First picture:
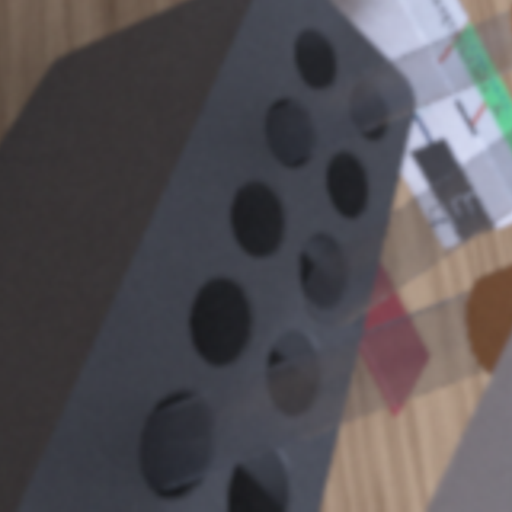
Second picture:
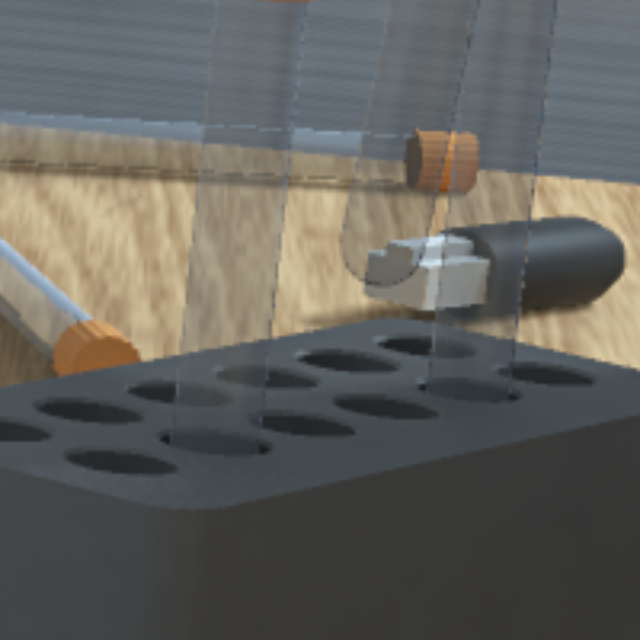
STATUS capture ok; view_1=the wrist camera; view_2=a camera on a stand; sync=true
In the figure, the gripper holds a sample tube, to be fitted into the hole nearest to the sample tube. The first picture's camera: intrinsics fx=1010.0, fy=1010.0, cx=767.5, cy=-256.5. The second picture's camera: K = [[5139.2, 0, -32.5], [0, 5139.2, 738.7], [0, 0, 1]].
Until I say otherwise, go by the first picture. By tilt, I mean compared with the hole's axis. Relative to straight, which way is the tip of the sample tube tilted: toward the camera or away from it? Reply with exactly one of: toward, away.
away
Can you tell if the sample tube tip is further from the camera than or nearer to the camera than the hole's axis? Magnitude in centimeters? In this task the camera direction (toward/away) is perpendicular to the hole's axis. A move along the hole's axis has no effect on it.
further, 0.2 cm
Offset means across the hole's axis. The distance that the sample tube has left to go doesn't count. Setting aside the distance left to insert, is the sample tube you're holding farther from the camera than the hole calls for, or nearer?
Farther
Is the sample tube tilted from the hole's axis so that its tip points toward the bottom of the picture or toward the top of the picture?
down
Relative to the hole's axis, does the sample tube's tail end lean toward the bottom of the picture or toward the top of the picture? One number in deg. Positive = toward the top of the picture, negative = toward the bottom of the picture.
11
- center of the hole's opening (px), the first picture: (223, 319)
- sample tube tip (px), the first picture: (315, 305)
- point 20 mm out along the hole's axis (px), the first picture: (357, 266)
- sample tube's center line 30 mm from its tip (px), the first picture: (496, 181)
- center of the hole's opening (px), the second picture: (387, 406)
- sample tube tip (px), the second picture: (374, 282)
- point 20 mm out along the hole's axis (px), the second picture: (411, 201)
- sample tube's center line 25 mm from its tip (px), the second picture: (427, 38)
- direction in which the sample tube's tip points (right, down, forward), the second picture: [-0.16, 0.88, 0.45]
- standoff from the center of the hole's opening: 1.1 cm
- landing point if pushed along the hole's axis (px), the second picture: (360, 398)
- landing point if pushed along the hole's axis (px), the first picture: (240, 335)
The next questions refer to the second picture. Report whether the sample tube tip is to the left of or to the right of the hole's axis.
left
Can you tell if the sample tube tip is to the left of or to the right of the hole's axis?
left
